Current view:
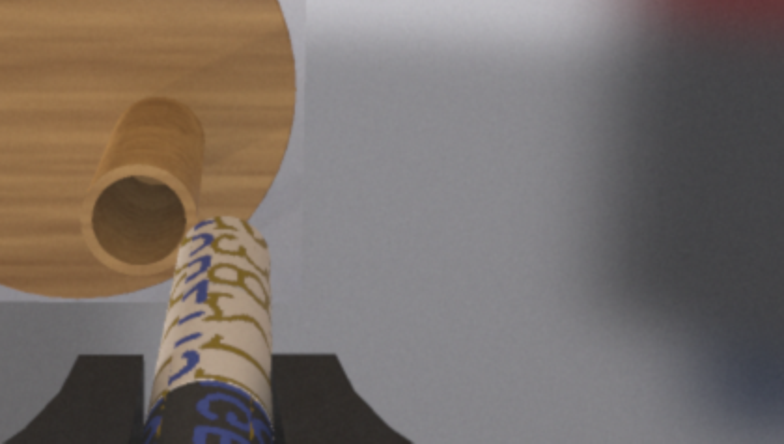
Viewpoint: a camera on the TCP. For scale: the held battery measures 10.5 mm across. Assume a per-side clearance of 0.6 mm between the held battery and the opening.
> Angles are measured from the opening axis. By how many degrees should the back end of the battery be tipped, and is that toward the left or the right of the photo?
2°, toward the right.

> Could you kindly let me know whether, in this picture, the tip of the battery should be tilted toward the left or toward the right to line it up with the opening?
The tip should be tilted toward the left.

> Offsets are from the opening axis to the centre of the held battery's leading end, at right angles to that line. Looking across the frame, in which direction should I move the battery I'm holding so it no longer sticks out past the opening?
To the left.

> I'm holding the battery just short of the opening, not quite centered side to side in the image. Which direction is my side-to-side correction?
Leftward.
